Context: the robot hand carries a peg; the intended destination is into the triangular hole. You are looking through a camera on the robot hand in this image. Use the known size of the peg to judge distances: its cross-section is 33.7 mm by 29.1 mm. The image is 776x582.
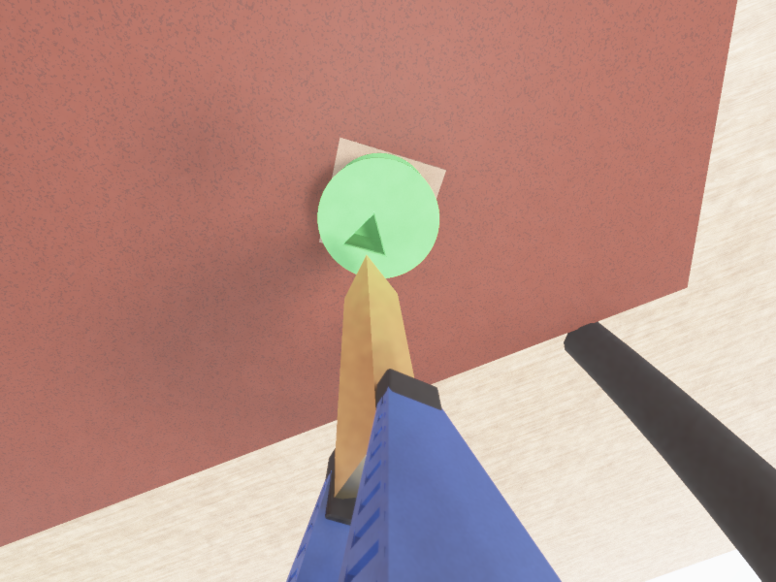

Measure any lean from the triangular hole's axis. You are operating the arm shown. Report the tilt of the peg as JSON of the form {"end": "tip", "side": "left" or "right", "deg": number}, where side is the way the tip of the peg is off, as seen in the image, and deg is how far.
{"end": "tip", "side": "left", "deg": 5}
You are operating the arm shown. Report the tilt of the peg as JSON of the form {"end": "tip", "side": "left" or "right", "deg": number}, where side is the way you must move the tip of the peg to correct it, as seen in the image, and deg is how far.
{"end": "tip", "side": "right", "deg": 5}
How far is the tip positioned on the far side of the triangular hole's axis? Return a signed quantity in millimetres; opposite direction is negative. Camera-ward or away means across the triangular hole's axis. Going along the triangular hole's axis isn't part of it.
5.3
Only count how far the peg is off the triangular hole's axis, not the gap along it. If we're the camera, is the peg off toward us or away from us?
away from us
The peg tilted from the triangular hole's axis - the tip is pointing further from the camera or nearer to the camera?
nearer
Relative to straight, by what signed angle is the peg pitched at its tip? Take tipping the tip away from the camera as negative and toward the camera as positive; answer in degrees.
+5°
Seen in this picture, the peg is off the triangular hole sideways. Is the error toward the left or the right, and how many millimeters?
Toward the right, 5.5 mm
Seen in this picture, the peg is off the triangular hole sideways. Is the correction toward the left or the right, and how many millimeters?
Toward the left, 5.5 mm
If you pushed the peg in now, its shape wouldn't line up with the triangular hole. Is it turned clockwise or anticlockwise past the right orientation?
It's turned anticlockwise past it.
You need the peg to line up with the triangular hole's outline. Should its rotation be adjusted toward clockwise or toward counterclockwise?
It should be adjusted toward clockwise.
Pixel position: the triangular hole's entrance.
[367, 238]
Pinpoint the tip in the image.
[369, 283]
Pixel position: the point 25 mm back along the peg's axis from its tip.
[371, 305]
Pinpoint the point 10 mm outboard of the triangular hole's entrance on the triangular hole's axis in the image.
[366, 242]
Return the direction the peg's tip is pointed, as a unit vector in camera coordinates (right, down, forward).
[-0.08, -0.52, 0.85]
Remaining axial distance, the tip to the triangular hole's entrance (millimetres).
Can't tell exactly from this far: probably 62 to 89 mm. A closer look would help.
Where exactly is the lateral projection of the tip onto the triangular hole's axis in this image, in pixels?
[361, 274]
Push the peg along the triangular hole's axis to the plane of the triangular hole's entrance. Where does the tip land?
[373, 245]
